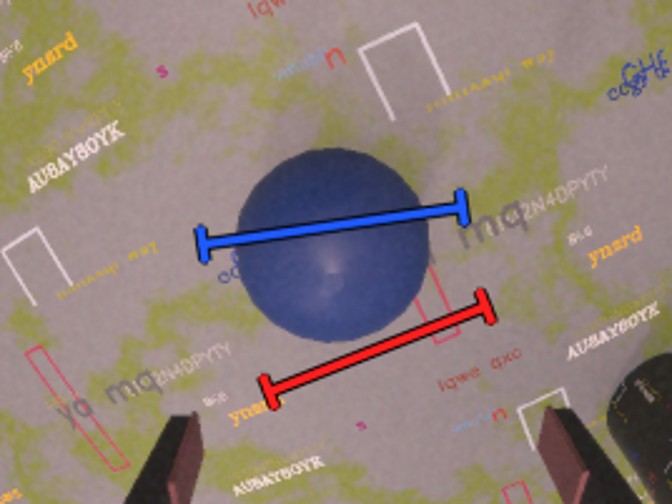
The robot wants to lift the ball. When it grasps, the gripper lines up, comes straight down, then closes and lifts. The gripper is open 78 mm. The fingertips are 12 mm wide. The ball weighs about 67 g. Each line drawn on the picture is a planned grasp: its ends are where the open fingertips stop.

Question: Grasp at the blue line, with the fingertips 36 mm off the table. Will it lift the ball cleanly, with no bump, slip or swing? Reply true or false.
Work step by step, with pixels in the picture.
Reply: Open fingertips: [202, 244] and [462, 207]
Way in: clear.
The fingers overlap it by 24 mm from their tips.
Width at the pads: 56 mm
Once gripped, the pads press on it about 10° from head-on.
Weight: about 67 g
Center of mass: [332, 245], 8 mm horizontally from the middle of where it's gripped
The pads can hold that.
Answer: true
